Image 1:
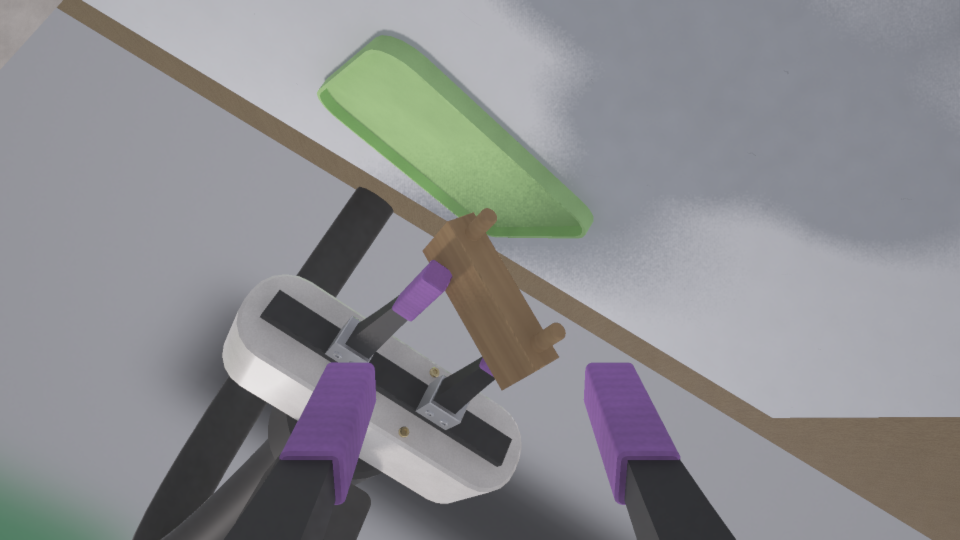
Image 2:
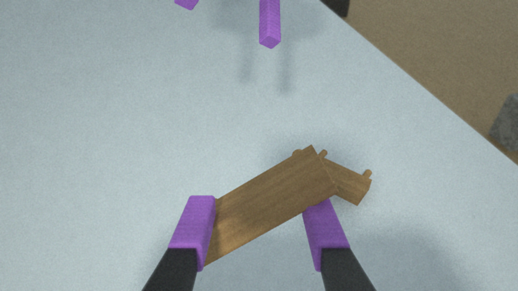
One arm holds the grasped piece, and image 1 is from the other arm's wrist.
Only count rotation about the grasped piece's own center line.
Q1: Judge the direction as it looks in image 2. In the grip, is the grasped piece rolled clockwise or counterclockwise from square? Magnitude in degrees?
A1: 32° counterclockwise
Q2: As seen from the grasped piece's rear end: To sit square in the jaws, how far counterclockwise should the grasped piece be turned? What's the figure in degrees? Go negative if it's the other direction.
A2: -32
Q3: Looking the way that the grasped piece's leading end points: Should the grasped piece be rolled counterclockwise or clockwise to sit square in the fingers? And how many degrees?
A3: 32° clockwise
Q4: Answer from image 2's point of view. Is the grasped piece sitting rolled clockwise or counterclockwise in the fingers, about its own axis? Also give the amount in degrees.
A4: 32° counterclockwise
